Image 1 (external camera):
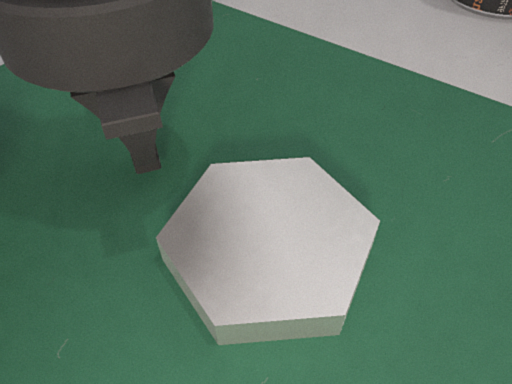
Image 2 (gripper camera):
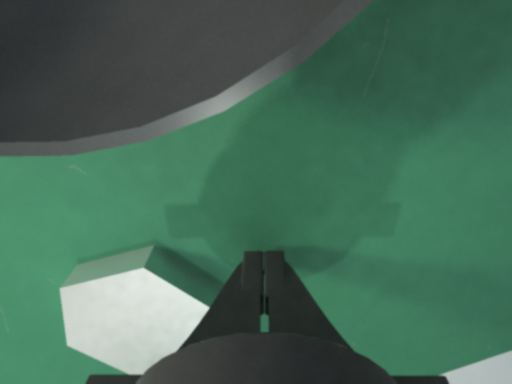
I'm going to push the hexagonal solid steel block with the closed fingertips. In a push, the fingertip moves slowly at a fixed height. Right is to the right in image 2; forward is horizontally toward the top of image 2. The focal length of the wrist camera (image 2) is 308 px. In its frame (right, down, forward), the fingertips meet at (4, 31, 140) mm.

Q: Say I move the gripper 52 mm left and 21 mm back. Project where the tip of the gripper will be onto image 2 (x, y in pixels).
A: (156, 291)

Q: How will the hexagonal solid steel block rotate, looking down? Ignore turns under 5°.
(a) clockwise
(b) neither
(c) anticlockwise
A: c

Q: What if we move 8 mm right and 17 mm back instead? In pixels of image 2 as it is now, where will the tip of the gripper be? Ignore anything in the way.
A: (279, 287)

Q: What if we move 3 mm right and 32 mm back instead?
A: (269, 308)
